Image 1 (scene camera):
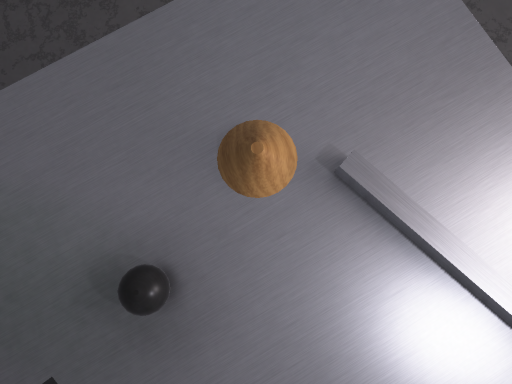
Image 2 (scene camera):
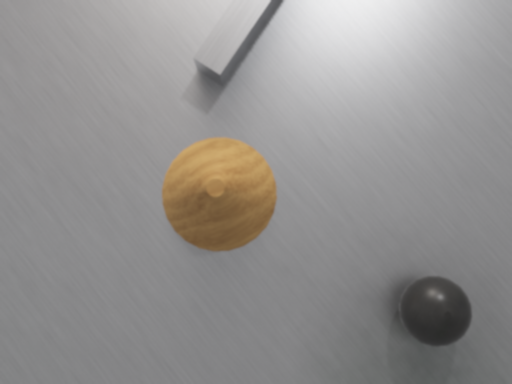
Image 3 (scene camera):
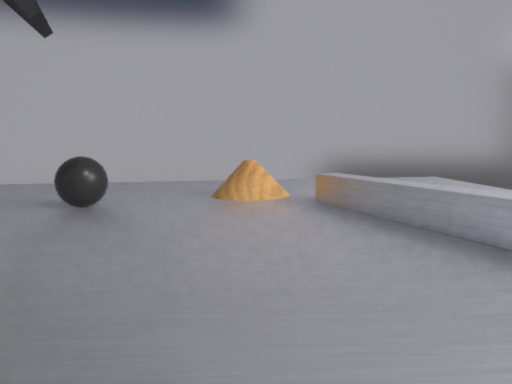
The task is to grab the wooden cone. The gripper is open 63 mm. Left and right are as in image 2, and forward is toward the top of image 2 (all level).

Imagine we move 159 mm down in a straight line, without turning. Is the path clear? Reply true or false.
false
